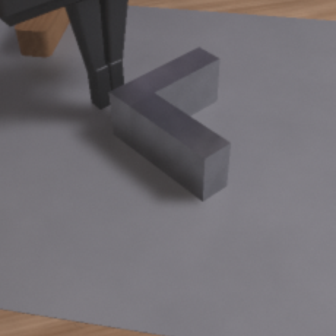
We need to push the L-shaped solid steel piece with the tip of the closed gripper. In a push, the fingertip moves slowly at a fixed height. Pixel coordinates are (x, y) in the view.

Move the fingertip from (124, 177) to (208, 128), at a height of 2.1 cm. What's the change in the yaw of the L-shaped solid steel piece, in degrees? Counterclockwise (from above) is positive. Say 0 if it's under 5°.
36
